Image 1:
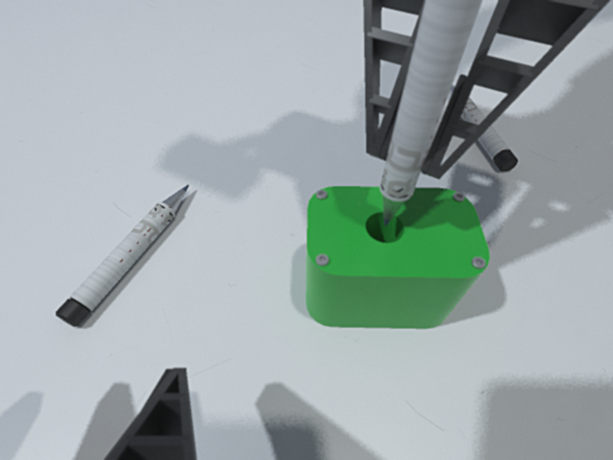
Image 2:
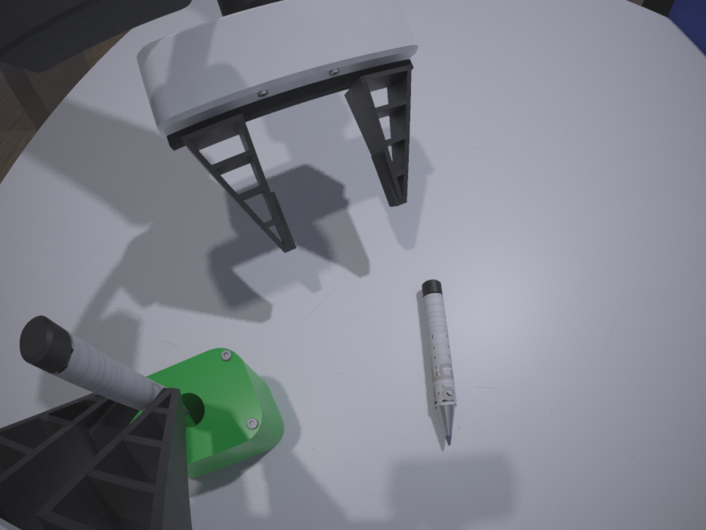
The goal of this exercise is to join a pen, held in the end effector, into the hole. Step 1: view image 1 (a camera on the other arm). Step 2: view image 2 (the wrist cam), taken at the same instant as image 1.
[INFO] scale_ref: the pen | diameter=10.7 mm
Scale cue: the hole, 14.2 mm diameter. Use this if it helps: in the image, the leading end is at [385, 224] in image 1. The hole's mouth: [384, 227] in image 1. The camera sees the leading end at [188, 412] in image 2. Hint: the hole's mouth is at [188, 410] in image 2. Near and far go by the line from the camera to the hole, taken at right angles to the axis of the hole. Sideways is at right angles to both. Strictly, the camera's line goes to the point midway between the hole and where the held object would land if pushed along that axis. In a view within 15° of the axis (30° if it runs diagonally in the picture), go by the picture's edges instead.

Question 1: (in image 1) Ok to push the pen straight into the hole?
Yes. It's lined up and straight, so push it straight in.
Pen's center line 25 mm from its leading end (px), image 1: [400, 176]
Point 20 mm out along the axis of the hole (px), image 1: [395, 190]
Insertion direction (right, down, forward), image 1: [-0.01, 0.59, 0.81]
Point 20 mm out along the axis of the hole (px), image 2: [166, 400]
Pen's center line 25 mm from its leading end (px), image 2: [159, 400]
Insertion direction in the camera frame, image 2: [0.00, 0.51, 0.86]
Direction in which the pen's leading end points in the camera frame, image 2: [0.00, 0.51, 0.86]
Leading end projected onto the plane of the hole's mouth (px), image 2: [188, 412]
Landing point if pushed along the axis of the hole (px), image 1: [385, 224]
